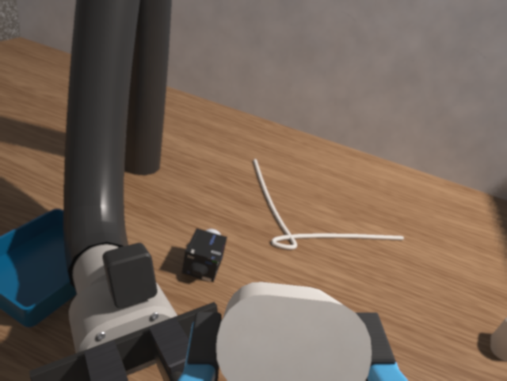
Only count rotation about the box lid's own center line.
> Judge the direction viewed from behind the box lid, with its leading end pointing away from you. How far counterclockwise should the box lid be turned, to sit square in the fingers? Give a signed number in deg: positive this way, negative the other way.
6
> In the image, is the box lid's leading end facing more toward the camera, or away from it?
Away
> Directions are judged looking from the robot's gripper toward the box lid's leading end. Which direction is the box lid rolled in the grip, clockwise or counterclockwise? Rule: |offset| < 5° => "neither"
Clockwise
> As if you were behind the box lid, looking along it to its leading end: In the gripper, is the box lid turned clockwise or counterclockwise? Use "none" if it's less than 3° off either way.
Clockwise
